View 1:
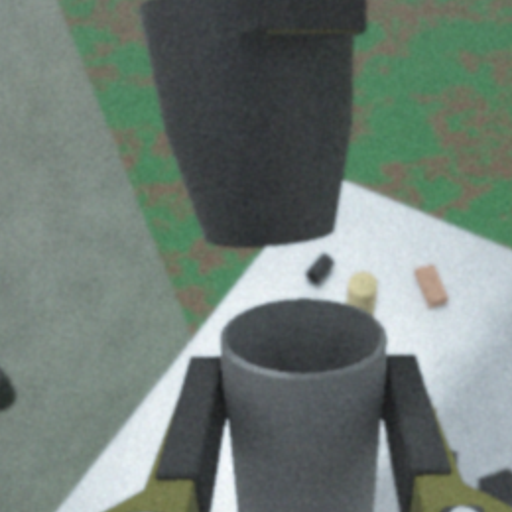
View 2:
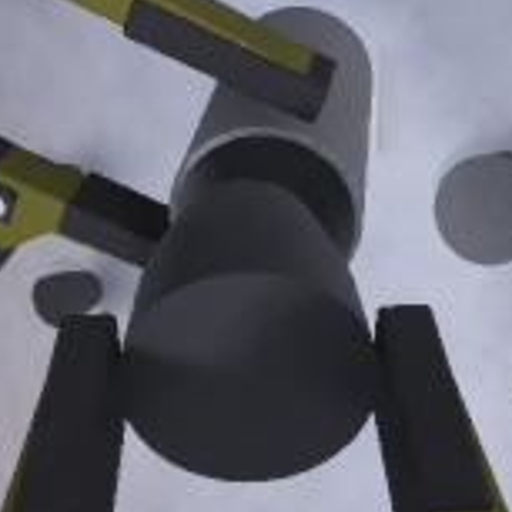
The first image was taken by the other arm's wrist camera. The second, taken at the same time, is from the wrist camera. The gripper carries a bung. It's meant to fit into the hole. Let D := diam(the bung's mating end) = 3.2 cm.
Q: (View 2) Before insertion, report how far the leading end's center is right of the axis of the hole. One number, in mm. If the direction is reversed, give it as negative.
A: -2.0
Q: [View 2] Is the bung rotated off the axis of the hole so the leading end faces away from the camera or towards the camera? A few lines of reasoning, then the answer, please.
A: If it were straight, the bung would be seen about 31° from end-on
It's seen about 29° from end-on
Its tail end leans 31 - 29 = 2° towards the camera, so its leading end points away from the camera
Answer: Away
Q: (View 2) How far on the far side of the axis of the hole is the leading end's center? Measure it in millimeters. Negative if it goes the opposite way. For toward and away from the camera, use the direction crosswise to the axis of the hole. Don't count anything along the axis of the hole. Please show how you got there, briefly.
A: View 2: leading end at [245, 249], hole at [264, 220]
View 1: leading end at [270, 233], hole at [304, 332]
Let g be the gap along the axis, d the offset away from view 2's camera, and s the offset to the right in view 2
s ≈ -2.0 mm
In view 2 it looks 5.1 mm out along the axis: 0.48 g + 0.88 d + 0.01 s = 5.1
In view 1 it looks 18.4 mm out along the axis: 0.88 g + 0.08 d + 0.47 s = 18.4
Solving: g = 22.6 mm, d = -6.5 mm
Answer: -6.5
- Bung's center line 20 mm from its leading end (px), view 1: [259, 115]
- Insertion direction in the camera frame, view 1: [-0.02, 0.84, 0.54]
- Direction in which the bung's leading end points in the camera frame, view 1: [0.05, 0.91, 0.42]
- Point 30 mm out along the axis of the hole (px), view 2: [242, 311]
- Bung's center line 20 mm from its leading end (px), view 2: [247, 318]
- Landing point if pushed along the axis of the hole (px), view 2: [261, 186]
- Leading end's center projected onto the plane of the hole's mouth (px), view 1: [274, 339]
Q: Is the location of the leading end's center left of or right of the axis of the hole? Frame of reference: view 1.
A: Left
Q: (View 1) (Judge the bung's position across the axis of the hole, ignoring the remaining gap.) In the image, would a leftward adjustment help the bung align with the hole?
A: No
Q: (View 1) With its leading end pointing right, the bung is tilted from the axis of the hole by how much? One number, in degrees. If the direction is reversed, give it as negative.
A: 3
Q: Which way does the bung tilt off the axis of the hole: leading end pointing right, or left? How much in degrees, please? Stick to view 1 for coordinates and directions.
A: Right, 3°
